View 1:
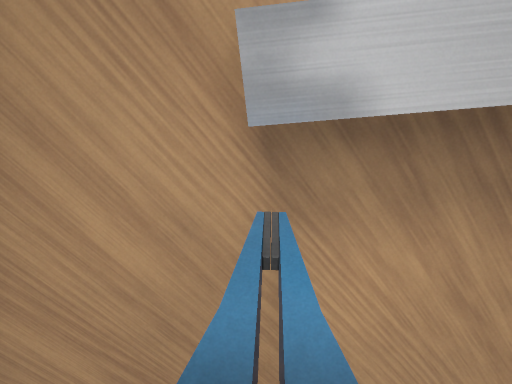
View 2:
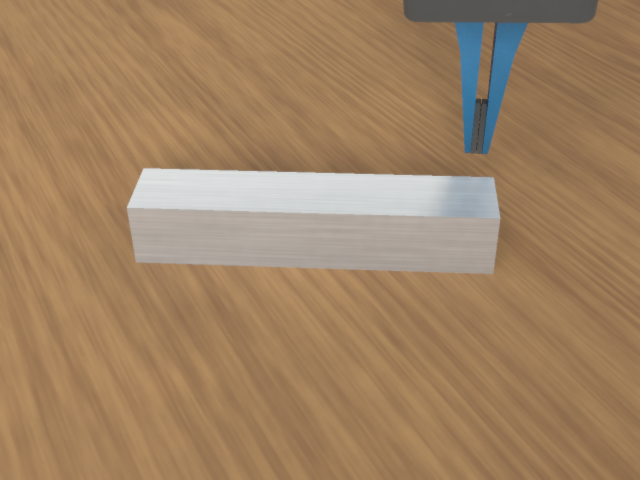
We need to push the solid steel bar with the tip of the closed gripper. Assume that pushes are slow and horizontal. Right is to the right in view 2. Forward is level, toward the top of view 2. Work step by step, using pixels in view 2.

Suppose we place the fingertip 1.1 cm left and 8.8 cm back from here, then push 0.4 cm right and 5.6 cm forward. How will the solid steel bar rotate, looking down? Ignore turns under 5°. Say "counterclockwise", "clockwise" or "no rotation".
Center of mass: [314, 219]
Path: [480, 277] to [469, 191]
Looking along the push, its line passes 6.2 cm right of the center of mass.
Pushing on the right turns it counterclockwise.
Answer: counterclockwise
